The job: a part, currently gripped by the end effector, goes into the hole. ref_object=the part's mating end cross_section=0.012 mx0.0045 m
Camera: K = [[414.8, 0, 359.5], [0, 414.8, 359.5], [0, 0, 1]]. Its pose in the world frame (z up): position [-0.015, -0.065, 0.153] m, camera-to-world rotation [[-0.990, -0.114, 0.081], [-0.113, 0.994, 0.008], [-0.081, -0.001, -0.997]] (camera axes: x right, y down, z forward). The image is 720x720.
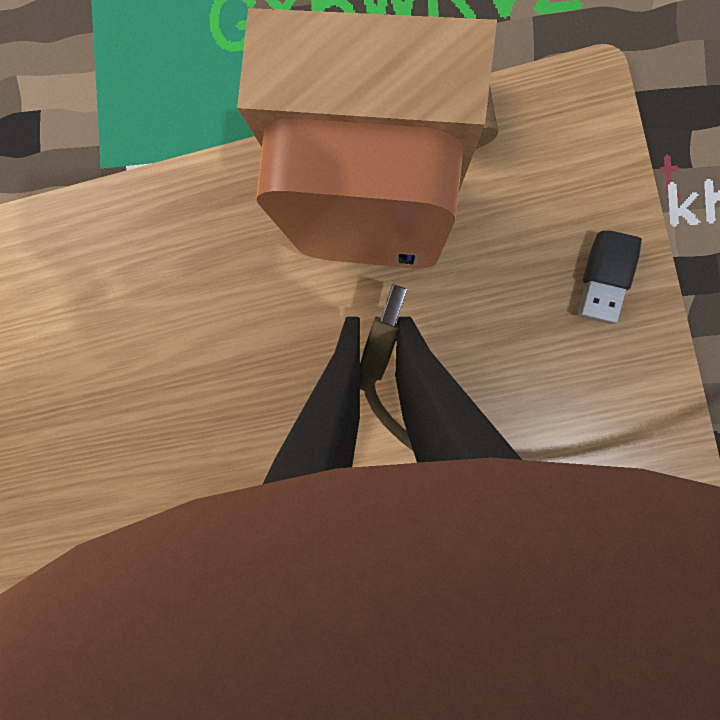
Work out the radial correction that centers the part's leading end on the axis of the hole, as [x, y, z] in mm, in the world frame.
[-1.2, 0.0, -1.8]
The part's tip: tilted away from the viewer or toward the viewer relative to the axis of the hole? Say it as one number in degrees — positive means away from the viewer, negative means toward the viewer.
-11
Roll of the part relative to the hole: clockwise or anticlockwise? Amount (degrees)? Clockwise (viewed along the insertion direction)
4° clockwise
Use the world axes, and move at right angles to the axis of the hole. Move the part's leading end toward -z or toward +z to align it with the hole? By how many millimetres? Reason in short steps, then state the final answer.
Move to the right ≈ 1.2 mm, along [-1.00, 0.00, 0.00]
Move away from the viewer ≈ 1.8 mm, along [0.00, 0.00, -1.00]
z: 1.2 × 0.0 + 1.8 × -1.0 = -1.8 mm
Answer: 1.8 mm -z
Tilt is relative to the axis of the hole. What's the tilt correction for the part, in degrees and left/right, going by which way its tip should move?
13° left
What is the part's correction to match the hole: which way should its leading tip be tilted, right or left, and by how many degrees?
Left, 13 degrees
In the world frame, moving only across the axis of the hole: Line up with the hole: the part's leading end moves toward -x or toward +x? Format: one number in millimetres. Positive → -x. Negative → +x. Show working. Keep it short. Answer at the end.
Move to the right ≈ 1.2 mm, along [-1.00, 0.00, 0.00]
Move away from the viewer ≈ 1.8 mm, along [0.00, 0.00, -1.00]
x: 1.2 × -1.0 + 1.8 × 0.0 = -1.2 mm
Answer: 1.2
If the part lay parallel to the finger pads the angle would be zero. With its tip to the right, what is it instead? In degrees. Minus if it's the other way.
18
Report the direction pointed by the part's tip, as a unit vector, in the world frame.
[-0.22, -0.96, 0.19]
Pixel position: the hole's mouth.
(406, 259)
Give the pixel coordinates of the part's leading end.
(399, 286)
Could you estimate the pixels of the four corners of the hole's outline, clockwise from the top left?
(398, 253), (415, 255), (413, 264), (398, 263)
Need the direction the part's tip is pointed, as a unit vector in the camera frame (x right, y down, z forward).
[0.31, -0.93, -0.21]
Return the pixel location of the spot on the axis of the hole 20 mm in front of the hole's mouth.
(399, 321)
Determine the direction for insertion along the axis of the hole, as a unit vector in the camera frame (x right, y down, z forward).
[0.11, -0.99, -0.01]
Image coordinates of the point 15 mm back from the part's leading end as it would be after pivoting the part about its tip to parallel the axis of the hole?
(394, 333)
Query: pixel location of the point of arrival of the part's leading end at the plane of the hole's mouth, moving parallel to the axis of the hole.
(402, 257)
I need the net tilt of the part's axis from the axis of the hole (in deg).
17
